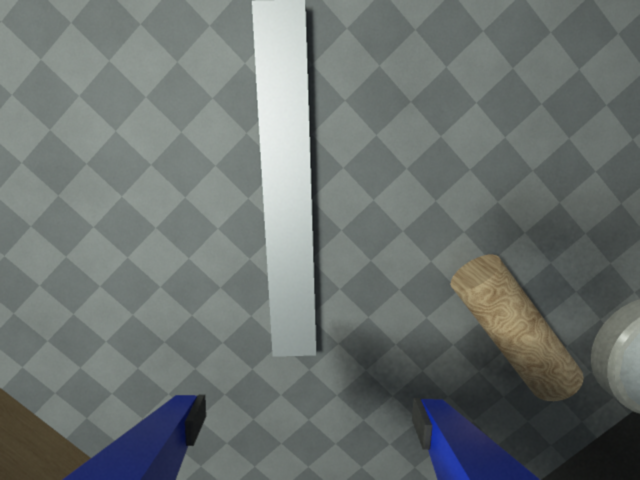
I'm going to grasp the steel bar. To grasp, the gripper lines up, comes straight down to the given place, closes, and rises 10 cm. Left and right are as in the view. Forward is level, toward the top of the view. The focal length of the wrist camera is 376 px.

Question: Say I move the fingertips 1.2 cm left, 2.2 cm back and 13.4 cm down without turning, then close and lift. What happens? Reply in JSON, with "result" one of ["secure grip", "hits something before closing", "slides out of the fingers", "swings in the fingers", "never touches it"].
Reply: {"result": "never touches it"}
